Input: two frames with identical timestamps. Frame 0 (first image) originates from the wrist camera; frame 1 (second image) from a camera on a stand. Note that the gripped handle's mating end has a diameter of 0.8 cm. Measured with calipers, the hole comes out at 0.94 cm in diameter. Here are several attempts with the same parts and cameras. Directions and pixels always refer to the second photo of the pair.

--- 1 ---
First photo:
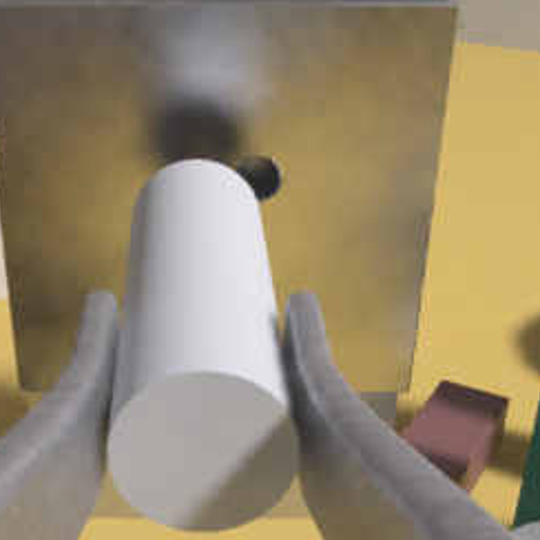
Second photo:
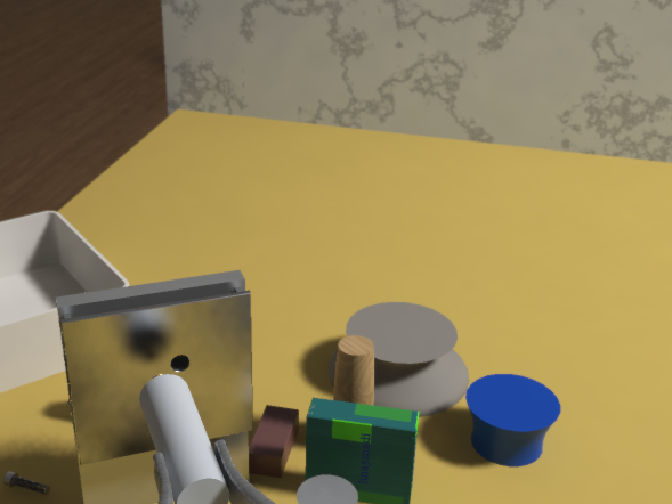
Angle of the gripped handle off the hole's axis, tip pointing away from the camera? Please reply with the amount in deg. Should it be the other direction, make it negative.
2
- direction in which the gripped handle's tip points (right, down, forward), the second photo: [-0.34, -0.42, 0.84]

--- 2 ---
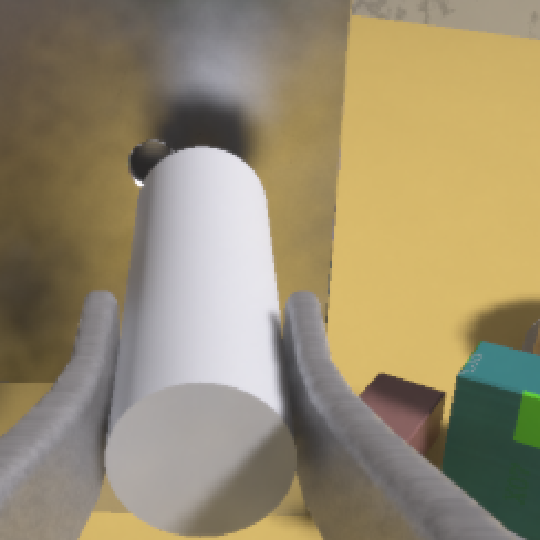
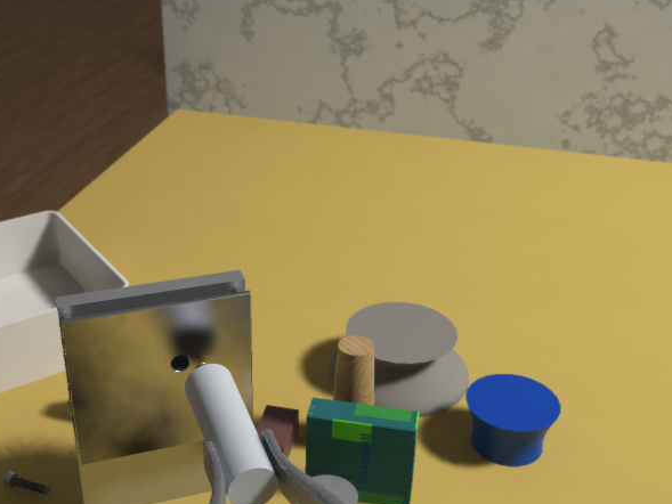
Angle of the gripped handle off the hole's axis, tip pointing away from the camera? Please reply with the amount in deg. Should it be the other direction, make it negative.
0
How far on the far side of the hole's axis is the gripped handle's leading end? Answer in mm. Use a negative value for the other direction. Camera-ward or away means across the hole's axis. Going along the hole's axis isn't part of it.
4.3
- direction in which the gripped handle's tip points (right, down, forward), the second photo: [-0.34, -0.45, 0.83]

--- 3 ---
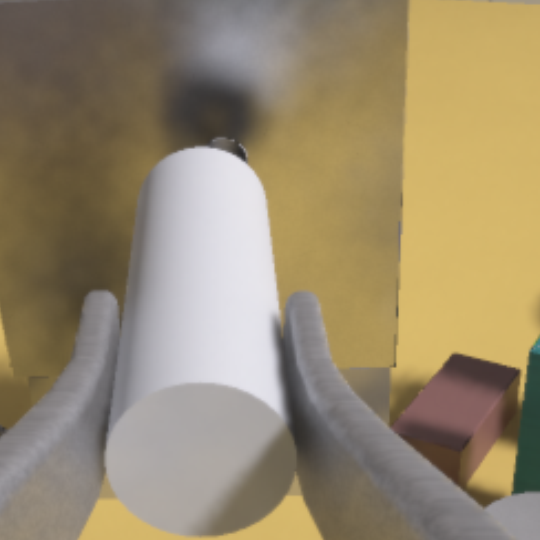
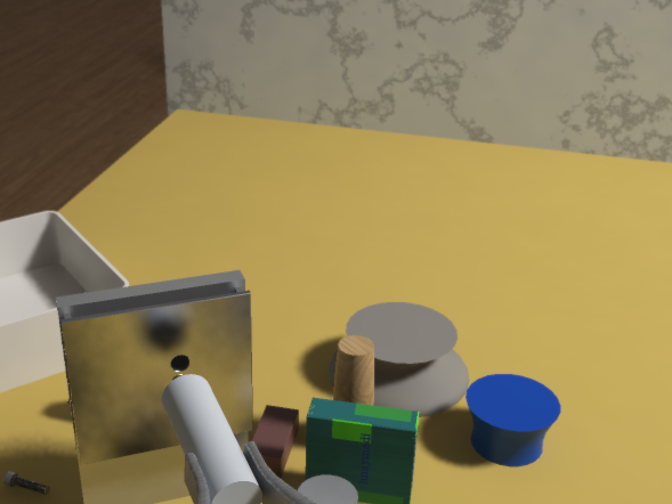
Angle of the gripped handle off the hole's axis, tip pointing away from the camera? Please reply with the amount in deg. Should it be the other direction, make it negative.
0
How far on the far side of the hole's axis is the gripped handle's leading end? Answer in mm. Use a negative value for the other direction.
-1.5
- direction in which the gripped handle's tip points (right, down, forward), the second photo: [-0.38, -0.44, 0.82]

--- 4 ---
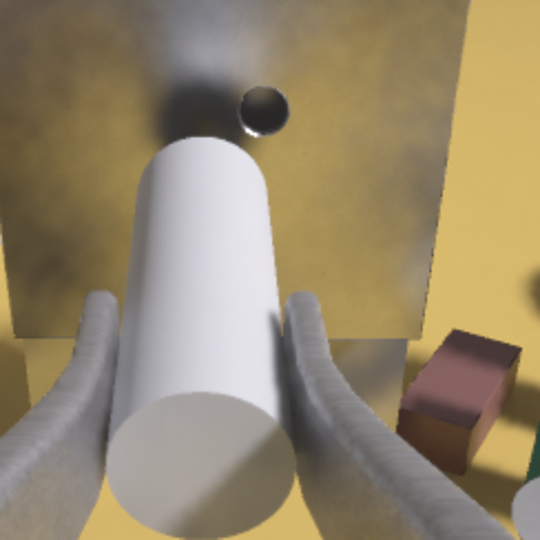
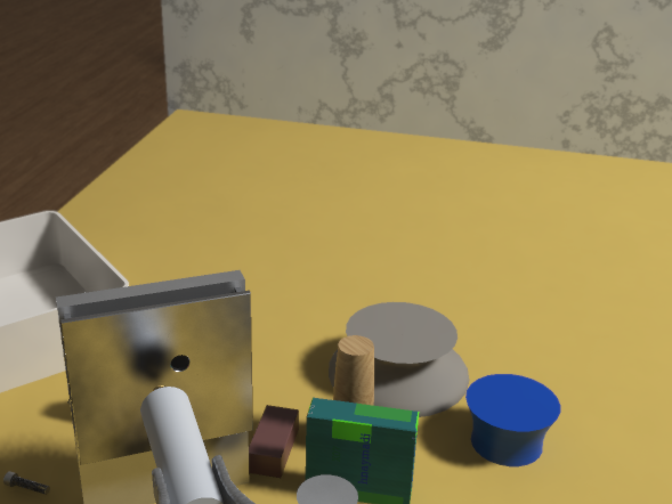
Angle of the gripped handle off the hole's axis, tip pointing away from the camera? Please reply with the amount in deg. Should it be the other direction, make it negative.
0
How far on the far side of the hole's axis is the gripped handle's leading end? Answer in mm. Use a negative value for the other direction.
7.1
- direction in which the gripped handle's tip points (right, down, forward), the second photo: [-0.32, -0.46, 0.83]
